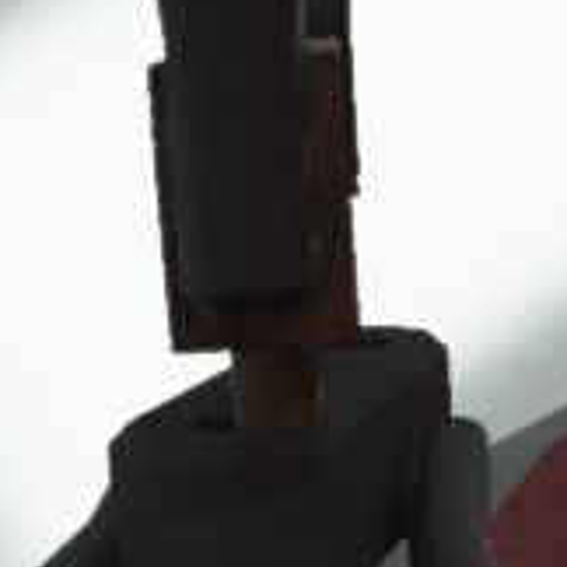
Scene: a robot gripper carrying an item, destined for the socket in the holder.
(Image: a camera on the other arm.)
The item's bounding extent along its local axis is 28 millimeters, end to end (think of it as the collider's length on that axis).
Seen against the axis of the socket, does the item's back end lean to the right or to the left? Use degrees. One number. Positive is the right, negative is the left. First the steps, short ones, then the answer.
Leading end at (286, 371)
10 mm back along its center line: (276, 259)
If it were straight, that would be at (278, 258)
The difference has a component of 1.8 px to the left
At about 11.59 px/mm, that's 1.8 / 11.59 = 0.2 mm
Its back end leans asin(0.2 / 10) = 1° that way, so its leading end points to the right
Final answer: -1
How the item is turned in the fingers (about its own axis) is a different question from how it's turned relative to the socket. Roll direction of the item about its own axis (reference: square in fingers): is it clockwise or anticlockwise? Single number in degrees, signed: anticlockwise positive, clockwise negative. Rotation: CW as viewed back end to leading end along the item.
4
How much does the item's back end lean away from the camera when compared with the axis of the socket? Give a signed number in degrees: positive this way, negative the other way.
-2
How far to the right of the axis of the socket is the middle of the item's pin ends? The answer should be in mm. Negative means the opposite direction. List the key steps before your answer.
Leading end at (286, 371), socket at (302, 378)
Gap along the axis ≈ 2.8 mm
Pushed straight in, it lands at (288, 402)
Its miss has a component of 15.8 px to the left
Scale that way ≈ 11.01 px/mm
Offset = 15.8 / 11.01 = 1.4 mm
Final answer: -1.4
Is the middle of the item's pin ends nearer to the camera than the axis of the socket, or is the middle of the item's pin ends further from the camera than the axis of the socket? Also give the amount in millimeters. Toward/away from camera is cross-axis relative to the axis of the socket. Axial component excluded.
nearer, 9.5 mm
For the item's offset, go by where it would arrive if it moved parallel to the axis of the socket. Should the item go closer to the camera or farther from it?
Farther
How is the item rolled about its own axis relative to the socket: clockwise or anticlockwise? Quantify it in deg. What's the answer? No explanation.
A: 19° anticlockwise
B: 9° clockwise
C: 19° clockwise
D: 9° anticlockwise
A
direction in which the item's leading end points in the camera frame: [0.06, 0.99, 0.09]
